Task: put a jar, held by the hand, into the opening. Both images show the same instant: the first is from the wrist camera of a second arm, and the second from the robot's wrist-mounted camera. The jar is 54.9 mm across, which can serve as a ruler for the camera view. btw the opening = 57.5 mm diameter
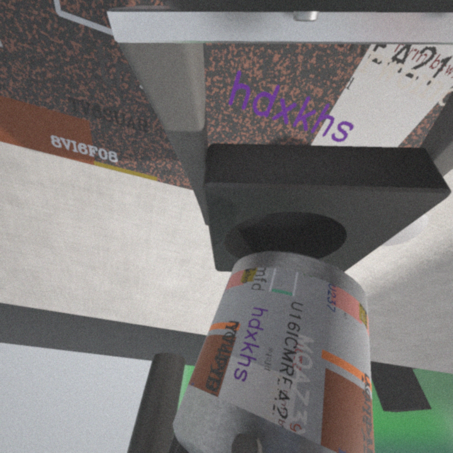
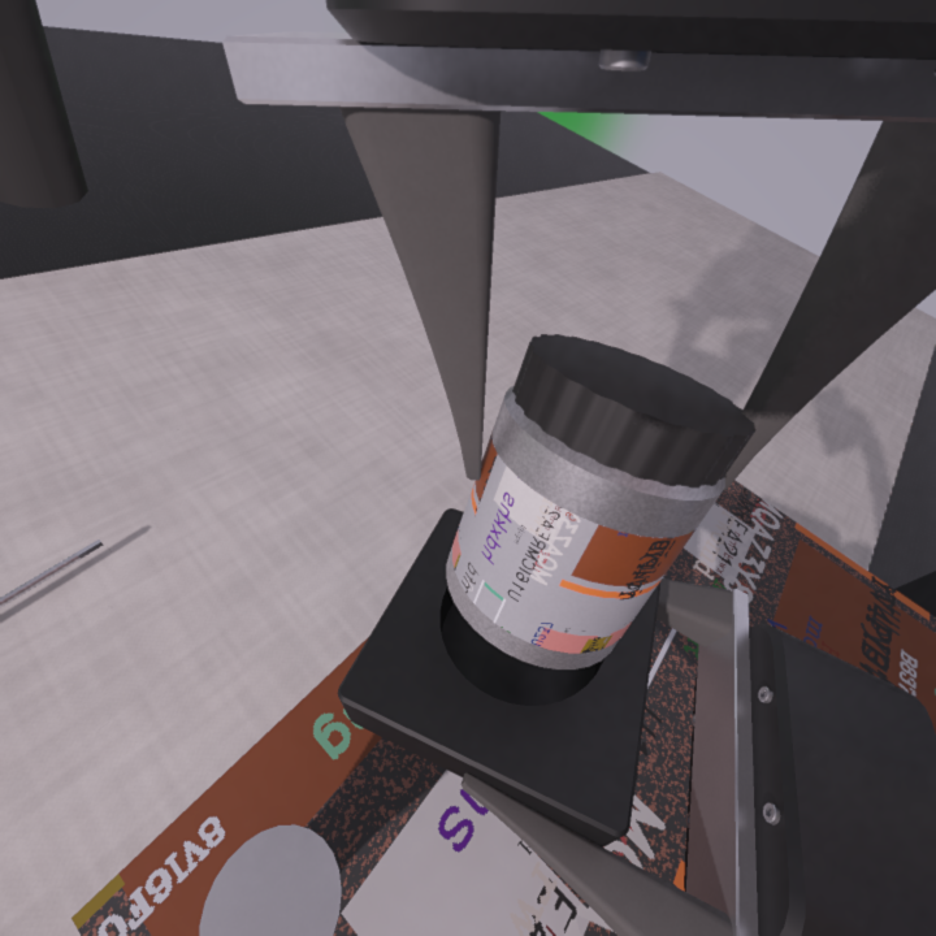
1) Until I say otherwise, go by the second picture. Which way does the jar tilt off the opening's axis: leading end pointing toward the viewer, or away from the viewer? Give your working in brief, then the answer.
Leading end at [531, 591]
50 mm back along its center line: [599, 454]
If it were straight, that would be at [556, 477]
The difference has a component of 39.4 px away from the viewer
At about 2.81 px/mm, that's 39.4 / 2.81 = 14.0 mm
Its rear end leans asin(14.0 / 50) = 16° that way, so its leading end points toward the viewer
Final answer: toward
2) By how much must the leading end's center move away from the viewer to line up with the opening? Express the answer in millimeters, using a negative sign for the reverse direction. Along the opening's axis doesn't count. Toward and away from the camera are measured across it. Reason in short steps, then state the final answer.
The second picture: leading end at [531, 591], opening at [523, 616]
The first picture: leading end at [292, 286], opening at [282, 244]
Let g be the gap along the axis, d the offset away from the second picture's camera, and s the offset to the right in the second picture
s ≈ 0.8 mm
In the second picture it looks 7.6 mm out along the axis: 0.48 g + 0.88 d = 7.6
In the first picture it looks 18.8 mm out along the axis: 0.9 g - 0.06 d - 0.43 s = 18.8
Solving: g = 21.1 mm, d = -2.9 mm
Final answer: 2.9
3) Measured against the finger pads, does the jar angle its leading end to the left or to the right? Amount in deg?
left, 14°
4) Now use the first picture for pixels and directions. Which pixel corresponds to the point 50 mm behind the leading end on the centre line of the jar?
[266, 433]
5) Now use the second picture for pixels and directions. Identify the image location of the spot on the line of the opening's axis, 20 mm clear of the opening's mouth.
[530, 584]
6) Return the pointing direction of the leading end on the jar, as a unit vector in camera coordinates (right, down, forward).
[-0.27, 0.82, 0.50]
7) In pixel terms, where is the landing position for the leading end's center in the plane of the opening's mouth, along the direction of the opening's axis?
[524, 624]
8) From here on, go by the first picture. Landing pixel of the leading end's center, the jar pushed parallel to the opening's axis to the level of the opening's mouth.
[288, 243]
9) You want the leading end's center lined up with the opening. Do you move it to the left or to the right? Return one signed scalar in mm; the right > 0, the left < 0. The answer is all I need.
-2.9
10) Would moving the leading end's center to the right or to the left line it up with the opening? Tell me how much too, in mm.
left, 2.9 mm
